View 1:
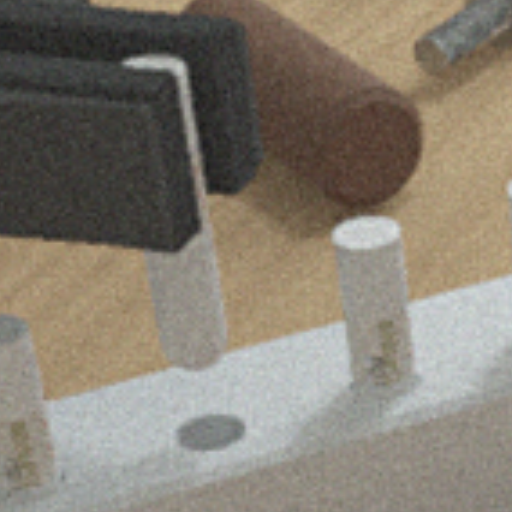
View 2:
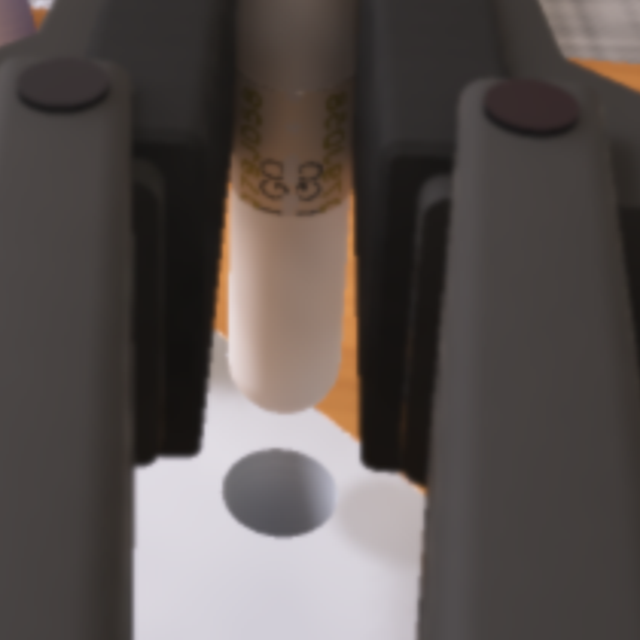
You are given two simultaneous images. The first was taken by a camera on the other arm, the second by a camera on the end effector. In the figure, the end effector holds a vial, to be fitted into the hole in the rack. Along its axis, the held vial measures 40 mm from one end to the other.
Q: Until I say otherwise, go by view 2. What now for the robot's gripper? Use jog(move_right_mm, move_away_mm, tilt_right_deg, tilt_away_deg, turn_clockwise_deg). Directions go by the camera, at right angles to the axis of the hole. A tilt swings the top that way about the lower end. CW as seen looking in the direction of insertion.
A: jog(0.1, 0.1, 0, 0, 0)
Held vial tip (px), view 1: (198, 366)
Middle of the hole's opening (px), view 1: (210, 432)
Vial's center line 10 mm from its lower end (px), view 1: (186, 297)
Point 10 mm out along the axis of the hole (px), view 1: (199, 366)
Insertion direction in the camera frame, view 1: [0.08, 0.80, 0.59]
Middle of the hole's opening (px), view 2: (279, 491)
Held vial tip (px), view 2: (282, 397)
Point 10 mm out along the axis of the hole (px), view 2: (283, 395)
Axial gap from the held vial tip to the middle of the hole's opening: 10 mm
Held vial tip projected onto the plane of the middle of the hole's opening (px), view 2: (278, 492)
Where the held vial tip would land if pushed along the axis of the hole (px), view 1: (210, 432)
